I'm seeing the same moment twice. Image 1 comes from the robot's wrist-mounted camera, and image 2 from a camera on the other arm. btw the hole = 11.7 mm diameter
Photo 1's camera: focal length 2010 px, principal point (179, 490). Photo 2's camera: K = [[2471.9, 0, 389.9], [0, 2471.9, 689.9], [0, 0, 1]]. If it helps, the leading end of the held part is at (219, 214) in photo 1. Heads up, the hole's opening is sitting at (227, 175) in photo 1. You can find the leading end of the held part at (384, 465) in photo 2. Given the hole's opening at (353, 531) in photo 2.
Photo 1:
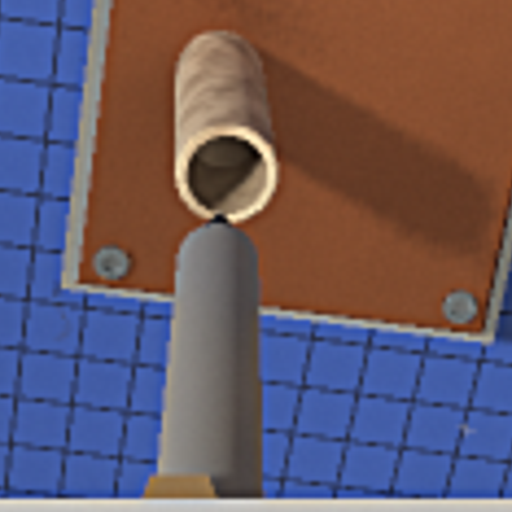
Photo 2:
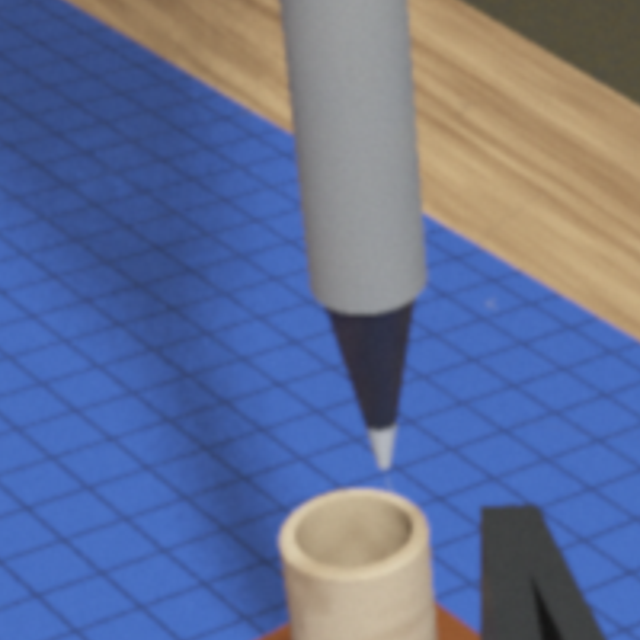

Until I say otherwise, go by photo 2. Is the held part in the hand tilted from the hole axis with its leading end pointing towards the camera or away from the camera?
away

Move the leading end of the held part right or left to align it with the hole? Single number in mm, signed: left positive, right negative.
3.6

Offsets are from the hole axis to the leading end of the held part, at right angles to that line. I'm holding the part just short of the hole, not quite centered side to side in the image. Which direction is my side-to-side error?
Rightward.
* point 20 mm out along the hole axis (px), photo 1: (230, 220)
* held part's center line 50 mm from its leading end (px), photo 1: (215, 341)
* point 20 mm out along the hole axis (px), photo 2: (335, 357)
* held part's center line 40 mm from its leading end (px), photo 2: (351, 93)
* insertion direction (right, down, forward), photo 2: [0.07, 0.76, 0.65]
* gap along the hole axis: 6.3 mm
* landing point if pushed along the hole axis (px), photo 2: (389, 517)
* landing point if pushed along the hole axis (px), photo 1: (218, 200)

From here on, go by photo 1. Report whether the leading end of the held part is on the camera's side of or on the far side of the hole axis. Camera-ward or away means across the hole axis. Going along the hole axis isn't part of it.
far side

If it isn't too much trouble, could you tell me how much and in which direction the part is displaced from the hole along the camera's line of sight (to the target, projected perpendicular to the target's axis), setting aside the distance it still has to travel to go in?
3.7 mm away from the camera
